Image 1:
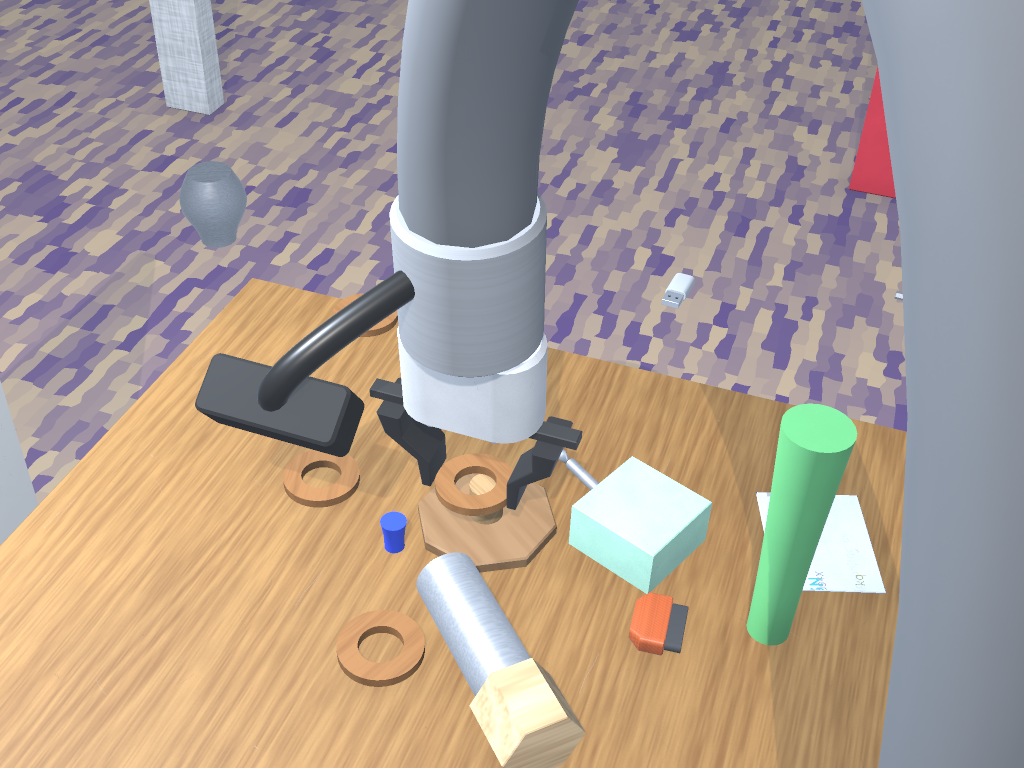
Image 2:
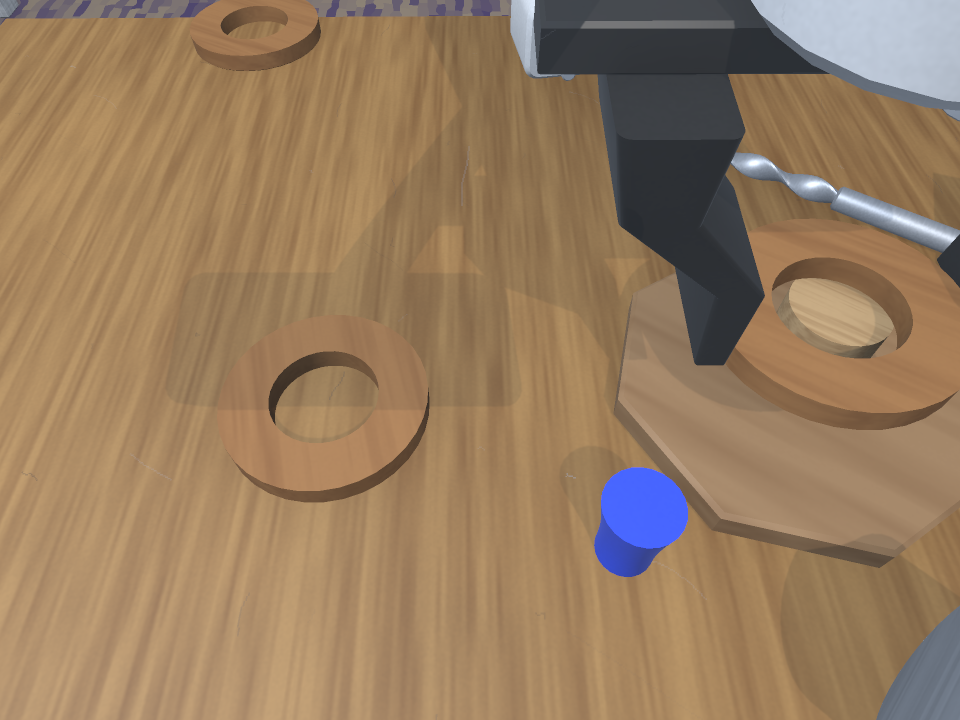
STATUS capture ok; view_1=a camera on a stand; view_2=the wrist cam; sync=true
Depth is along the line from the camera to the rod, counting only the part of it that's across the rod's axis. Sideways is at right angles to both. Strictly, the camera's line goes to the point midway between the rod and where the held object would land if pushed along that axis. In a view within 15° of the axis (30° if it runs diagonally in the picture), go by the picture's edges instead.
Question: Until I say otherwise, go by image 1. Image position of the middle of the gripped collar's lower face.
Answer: (475, 487)
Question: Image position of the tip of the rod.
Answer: (486, 484)
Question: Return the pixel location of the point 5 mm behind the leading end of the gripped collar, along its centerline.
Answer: (475, 481)
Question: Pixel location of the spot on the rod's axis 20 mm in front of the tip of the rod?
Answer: (487, 457)
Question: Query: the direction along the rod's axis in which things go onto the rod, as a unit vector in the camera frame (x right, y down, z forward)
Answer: [-0.03, 0.78, 0.63]
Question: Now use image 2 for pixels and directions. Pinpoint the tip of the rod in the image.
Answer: (841, 306)
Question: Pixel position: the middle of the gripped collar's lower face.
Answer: (828, 325)
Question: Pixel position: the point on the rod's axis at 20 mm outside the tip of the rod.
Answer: (897, 224)
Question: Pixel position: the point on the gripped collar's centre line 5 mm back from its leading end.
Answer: (839, 306)
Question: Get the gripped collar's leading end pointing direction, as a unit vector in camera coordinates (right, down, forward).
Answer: [0.03, 0.59, 0.81]
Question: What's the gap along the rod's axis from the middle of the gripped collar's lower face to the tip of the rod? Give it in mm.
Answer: 1 mm
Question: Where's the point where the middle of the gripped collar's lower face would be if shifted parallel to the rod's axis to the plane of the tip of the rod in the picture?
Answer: (826, 328)
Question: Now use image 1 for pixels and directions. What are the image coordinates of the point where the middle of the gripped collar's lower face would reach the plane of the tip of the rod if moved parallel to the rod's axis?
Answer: (475, 489)
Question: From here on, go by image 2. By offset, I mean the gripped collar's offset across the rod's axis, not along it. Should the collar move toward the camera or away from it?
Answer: away
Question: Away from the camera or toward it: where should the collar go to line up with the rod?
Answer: Away from it
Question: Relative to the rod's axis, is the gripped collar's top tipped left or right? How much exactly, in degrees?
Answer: left, 2°
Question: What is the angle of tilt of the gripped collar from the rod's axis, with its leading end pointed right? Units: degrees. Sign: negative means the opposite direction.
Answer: 2
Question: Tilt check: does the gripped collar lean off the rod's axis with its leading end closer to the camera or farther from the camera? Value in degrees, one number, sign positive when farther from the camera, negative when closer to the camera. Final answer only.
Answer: 1
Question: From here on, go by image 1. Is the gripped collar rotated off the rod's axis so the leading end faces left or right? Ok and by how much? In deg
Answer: right, 2°
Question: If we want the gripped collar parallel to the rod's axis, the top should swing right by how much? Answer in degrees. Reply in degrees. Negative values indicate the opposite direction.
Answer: 2
